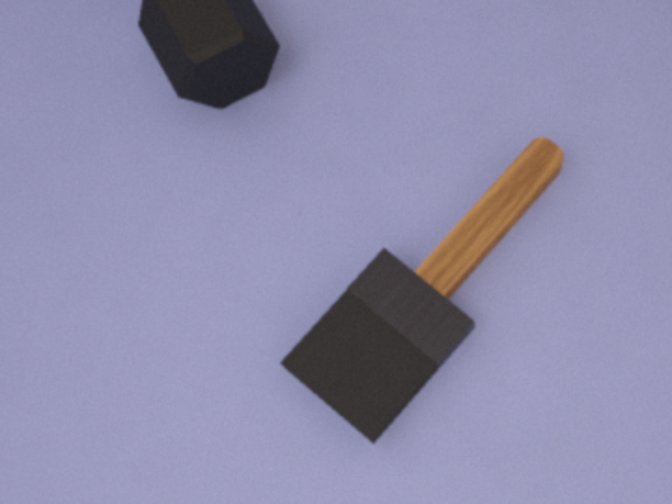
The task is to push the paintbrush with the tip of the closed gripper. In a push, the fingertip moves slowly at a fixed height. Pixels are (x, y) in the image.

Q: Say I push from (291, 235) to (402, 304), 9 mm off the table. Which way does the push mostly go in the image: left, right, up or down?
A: right

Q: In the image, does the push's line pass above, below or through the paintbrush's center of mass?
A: Below it

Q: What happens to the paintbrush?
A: It slides, and turns counterclockwise by about 10° (seen from above).
